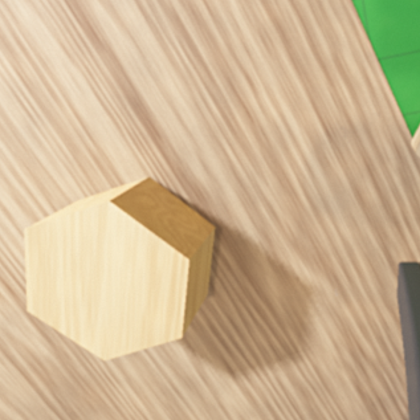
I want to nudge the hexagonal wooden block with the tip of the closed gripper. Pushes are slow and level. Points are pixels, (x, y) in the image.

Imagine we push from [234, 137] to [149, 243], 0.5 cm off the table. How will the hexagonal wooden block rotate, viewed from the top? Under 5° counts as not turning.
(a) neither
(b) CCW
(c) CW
a
